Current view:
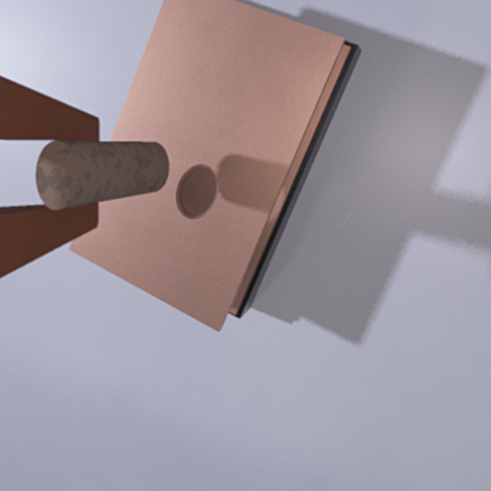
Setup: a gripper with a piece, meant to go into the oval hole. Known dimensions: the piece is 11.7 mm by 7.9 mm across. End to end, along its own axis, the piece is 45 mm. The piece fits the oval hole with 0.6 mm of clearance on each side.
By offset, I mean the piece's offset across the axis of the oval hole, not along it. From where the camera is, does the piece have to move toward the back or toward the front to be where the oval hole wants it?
front

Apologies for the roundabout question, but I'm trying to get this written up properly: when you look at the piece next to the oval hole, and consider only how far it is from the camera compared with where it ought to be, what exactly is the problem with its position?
It's too far from the camera

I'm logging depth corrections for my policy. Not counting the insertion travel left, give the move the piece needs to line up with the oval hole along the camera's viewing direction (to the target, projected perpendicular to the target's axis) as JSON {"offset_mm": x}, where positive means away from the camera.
{"offset_mm": -4.2}

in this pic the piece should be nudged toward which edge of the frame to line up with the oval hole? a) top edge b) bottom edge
b

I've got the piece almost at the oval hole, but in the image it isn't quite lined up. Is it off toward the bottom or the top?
top

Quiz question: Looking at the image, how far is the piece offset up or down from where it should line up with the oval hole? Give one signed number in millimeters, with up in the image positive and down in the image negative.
+7.8 mm

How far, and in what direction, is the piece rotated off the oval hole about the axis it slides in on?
22 degrees counterclockwise
